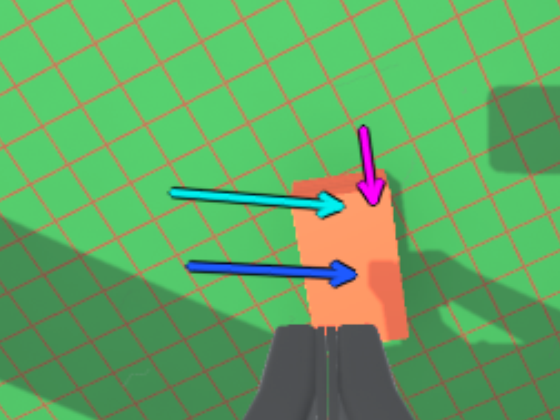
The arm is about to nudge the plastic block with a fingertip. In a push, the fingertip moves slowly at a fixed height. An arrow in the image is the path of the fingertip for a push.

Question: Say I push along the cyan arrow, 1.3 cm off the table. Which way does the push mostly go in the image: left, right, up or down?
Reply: right

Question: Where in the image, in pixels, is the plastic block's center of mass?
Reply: (350, 259)

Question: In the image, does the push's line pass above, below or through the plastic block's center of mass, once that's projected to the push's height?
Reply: Above it

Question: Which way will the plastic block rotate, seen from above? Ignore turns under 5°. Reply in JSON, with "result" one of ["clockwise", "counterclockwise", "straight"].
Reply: {"result": "clockwise"}
